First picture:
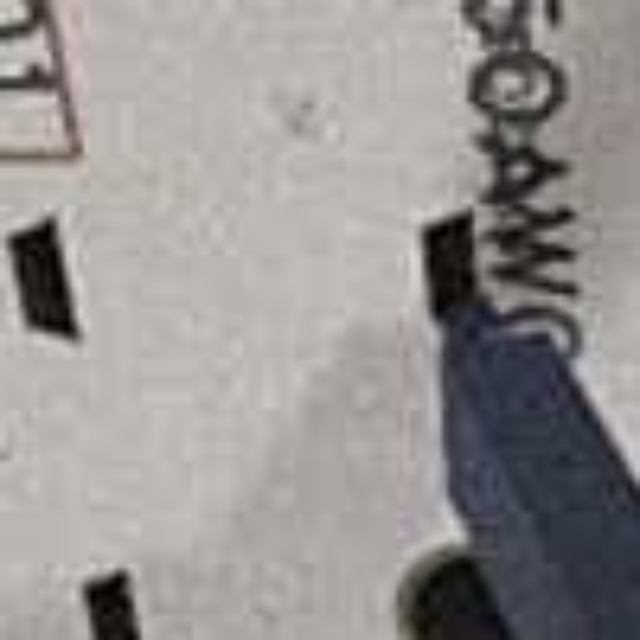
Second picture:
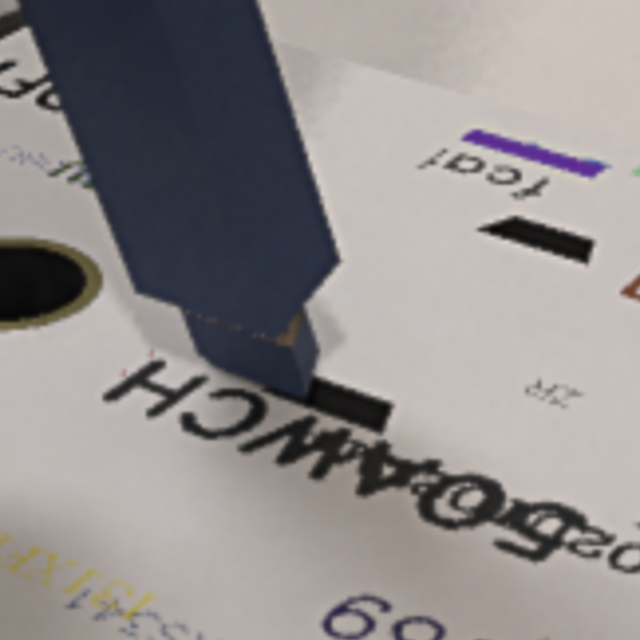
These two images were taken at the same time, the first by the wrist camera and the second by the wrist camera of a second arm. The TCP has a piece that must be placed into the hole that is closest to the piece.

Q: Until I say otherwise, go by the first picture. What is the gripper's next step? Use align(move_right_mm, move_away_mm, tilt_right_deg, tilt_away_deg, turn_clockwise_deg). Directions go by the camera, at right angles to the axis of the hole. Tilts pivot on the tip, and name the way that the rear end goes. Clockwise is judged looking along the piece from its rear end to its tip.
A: align(-1.4, -4.4, -20, 2, -3)
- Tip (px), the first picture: (460, 345)
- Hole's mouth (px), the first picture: (451, 273)
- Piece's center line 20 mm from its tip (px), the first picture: (552, 518)
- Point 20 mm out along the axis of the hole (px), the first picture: (421, 437)
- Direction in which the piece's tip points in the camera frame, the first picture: [-0.33, -0.65, 0.68]
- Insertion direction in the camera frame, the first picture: [0.01, -0.65, 0.76]
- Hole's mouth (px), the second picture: (335, 400)
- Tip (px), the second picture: (271, 369)
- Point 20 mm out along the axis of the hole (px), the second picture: (340, 105)
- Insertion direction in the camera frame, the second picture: [-0.03, 0.88, 0.47]
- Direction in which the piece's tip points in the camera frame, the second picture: [0.20, 0.71, 0.67]
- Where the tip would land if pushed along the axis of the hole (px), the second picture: (271, 379)
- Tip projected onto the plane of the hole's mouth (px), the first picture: (461, 339)
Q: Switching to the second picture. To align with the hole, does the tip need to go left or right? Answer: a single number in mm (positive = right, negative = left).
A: 4.0
